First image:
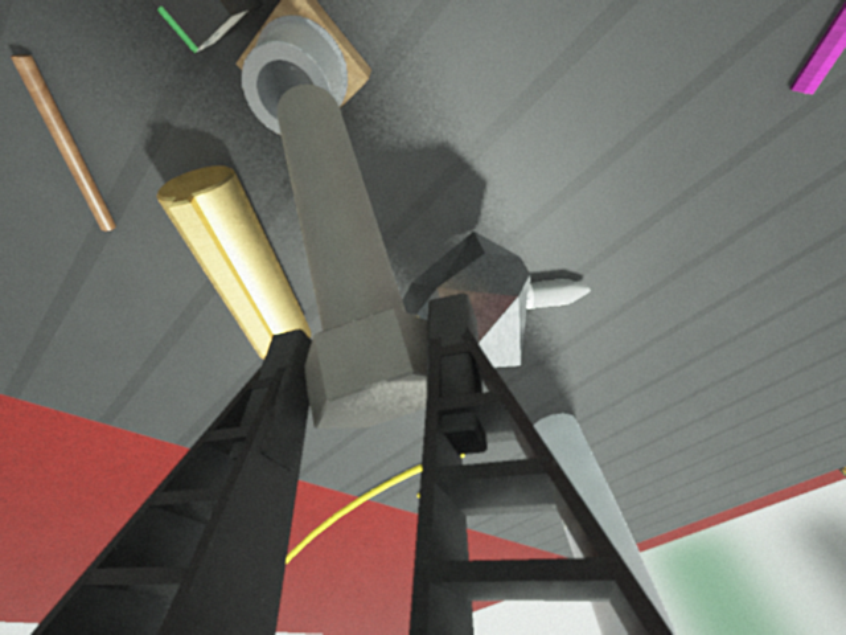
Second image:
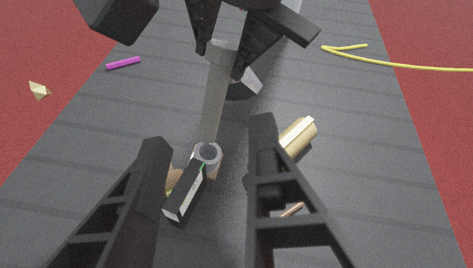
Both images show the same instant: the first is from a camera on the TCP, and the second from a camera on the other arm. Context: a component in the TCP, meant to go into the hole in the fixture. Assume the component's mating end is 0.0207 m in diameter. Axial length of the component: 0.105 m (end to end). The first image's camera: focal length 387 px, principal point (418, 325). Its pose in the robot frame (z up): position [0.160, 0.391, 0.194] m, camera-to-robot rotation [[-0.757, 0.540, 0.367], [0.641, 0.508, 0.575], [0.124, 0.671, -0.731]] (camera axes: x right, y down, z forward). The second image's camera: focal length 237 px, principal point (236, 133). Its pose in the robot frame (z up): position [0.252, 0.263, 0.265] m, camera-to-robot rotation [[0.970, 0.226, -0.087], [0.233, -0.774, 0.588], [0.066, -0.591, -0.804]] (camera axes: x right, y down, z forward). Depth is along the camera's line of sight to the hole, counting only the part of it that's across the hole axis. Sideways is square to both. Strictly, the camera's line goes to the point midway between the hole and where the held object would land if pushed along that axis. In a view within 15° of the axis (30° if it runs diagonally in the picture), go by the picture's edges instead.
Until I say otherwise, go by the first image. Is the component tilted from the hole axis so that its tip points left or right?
left
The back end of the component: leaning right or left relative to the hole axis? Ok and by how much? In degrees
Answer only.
right, 23°
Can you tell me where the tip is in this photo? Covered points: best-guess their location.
(308, 111)
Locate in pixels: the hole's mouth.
(287, 94)
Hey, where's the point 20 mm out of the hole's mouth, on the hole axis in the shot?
(272, 118)
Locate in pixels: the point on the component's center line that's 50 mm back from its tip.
(337, 222)
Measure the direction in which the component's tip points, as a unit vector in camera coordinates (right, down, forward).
[-0.29, -0.86, 0.43]
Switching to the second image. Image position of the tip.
(206, 139)
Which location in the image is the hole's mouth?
(208, 151)
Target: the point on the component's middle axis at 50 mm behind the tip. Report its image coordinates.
(214, 99)
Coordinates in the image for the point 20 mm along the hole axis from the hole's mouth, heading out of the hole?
(211, 143)
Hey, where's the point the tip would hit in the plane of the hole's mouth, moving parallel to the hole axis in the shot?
(204, 144)
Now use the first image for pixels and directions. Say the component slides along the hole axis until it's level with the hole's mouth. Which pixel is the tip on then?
(315, 97)
